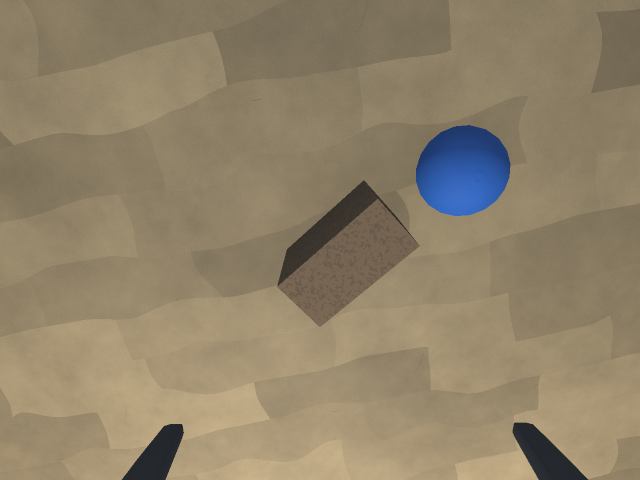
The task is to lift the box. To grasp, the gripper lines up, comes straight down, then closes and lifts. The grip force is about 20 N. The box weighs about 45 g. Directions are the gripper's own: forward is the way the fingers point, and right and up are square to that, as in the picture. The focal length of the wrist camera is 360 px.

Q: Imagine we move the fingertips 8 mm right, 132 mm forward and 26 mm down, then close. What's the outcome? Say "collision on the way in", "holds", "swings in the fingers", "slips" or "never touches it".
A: slips

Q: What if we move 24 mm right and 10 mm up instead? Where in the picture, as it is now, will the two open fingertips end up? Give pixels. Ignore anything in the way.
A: (264, 400) and (605, 399)

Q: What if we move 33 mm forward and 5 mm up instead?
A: (213, 346) and (470, 345)

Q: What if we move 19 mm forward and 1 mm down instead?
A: (203, 387) and (484, 386)
